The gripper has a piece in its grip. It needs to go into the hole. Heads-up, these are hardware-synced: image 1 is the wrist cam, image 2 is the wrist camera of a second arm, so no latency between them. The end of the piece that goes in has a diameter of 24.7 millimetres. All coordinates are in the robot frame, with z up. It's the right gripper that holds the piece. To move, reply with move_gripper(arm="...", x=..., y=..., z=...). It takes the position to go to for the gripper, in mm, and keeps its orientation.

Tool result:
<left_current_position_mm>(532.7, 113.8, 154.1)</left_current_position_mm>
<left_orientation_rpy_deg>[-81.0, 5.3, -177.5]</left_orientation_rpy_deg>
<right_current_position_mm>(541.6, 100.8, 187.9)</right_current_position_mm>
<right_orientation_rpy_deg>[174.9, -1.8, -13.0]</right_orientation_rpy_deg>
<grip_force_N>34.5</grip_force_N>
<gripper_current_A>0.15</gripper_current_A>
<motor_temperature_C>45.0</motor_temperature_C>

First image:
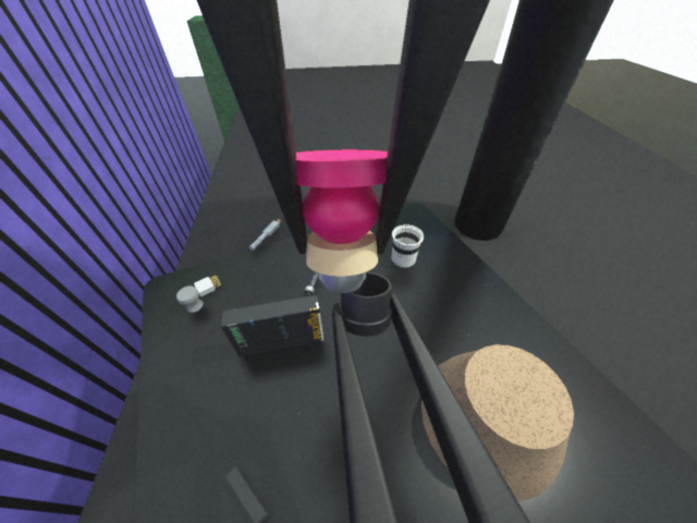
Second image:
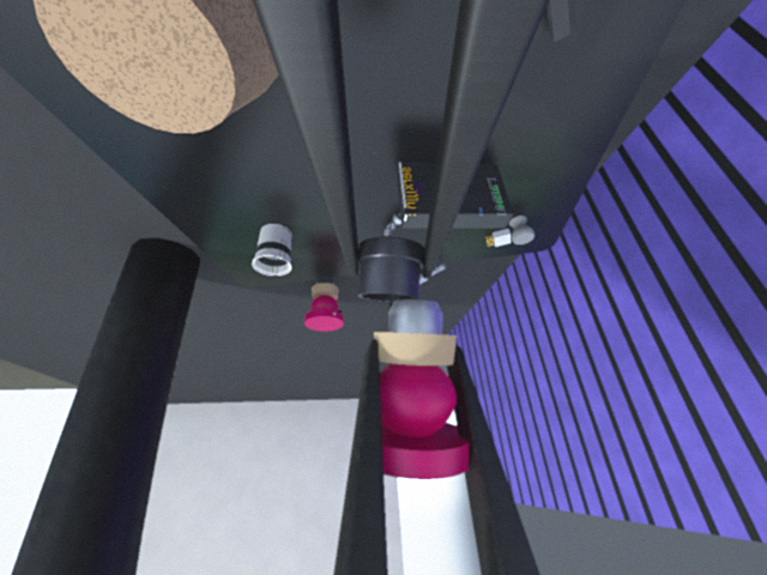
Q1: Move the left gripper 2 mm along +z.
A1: move_gripper(arm="left", x=532.7, y=113.8, z=156.1)
